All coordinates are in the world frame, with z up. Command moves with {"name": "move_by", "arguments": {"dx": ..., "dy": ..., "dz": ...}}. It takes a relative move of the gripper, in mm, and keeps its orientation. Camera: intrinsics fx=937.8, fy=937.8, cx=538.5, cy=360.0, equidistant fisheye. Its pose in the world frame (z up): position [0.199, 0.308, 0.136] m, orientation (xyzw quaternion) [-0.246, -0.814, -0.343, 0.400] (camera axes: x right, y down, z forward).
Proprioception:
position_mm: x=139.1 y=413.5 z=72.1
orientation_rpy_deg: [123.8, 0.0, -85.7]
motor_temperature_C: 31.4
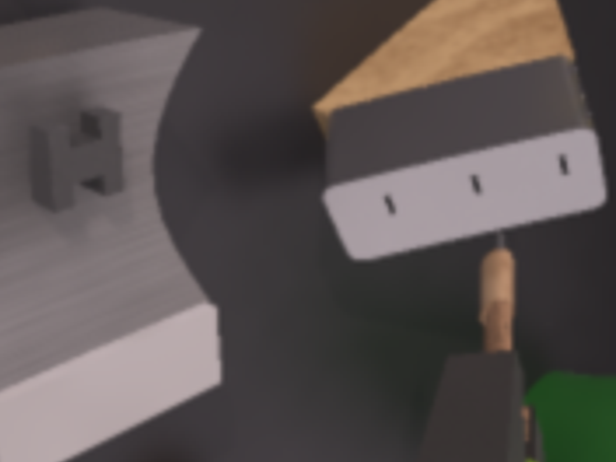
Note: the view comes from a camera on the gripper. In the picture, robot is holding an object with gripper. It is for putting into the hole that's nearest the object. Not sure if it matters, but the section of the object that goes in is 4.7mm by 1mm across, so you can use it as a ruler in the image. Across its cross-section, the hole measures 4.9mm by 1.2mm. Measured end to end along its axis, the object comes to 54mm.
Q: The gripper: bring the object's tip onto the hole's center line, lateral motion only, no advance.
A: {"name": "move_by", "arguments": {"dx": 1.4, "dy": 1.2, "dz": -1.7}}
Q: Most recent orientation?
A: [123.8, 0.0, -85.7]
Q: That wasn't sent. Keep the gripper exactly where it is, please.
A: {"name": "move_by", "arguments": {"dx": 0.0, "dy": 0.0, "dz": 0.0}}
